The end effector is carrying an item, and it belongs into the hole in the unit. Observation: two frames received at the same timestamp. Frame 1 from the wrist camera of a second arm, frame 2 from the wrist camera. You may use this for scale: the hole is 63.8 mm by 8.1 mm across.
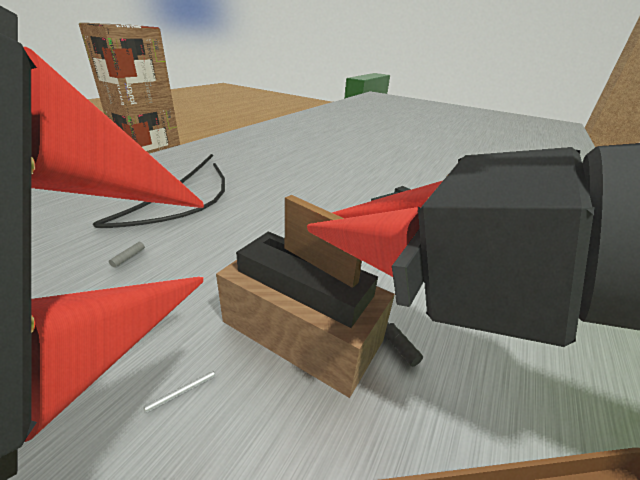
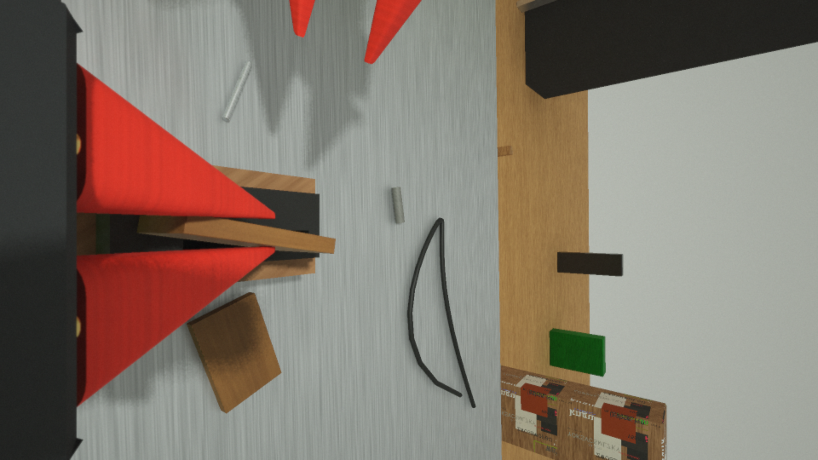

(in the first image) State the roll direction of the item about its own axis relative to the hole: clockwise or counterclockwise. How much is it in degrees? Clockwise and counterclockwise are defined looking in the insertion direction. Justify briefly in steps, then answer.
Across its leading end, its midline runs from (287, 246) to (355, 285)
Matched to the hole, that would run from (283, 249) to (359, 281)
So it's rolled about 9° clockwise
Final answer: clockwise, 9°
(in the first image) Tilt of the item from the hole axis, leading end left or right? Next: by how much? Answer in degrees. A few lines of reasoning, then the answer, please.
Leading end at (319, 264)
30 mm back along its center line: (321, 227)
If it were straight, that would be at (321, 227)
The difference has a component of 0.0 px right
At about 1.54 px/mm, that's 0.0 / 1.54 = 0.0 mm
Its back end leans asin(0.0 / 30) = 0° that way
Final answer: 0°
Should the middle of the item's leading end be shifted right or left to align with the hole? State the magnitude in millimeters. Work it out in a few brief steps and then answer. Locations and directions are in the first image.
Leading end at (319, 264), hole at (300, 255)
Gap along the axis ≈ 0.1 mm
Pushed straight in, it lands at (319, 264)
Its miss has a component of 19.0 px right
Scale that way ≈ 1.4 px/mm
Offset = 19.0 / 1.4 = 13.6 mm
Final answer: left, 13.6 mm
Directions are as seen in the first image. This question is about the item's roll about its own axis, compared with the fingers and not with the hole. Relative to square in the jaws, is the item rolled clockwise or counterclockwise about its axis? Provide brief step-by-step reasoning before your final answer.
Across its leading end, its midline runs from (287, 246) to (355, 285)
Square in the fingers, that would run from (283, 249) to (359, 281)
So it's rolled about 9° clockwise
Final answer: clockwise
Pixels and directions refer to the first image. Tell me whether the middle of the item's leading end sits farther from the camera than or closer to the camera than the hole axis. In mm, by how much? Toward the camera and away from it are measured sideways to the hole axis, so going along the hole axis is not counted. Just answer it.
closer, 10.4 mm
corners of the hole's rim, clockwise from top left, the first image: (262, 242), (269, 238), (341, 268), (336, 274)
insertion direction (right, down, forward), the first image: [-0.06, 0.84, 0.55]
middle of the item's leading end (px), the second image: (219, 235)
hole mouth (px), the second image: (254, 238)
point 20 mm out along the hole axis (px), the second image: (278, 239)
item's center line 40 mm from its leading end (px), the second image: (270, 236)
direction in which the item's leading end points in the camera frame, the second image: [-0.80, 0.00, 0.61]
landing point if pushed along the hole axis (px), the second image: (219, 235)
